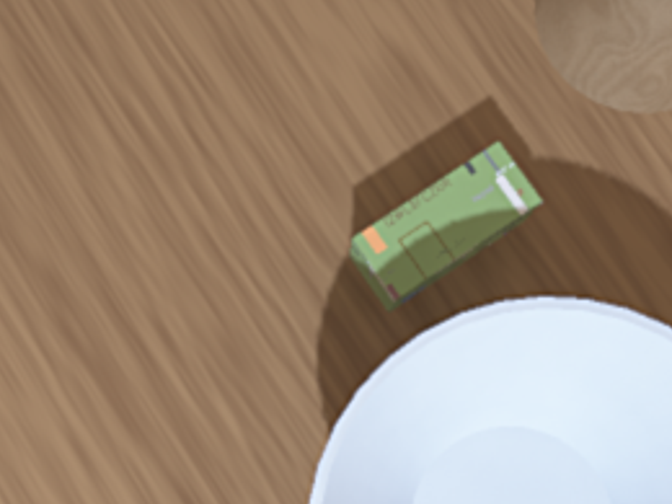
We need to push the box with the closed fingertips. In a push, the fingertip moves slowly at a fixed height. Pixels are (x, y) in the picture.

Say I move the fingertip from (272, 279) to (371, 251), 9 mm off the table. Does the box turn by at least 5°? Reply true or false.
false
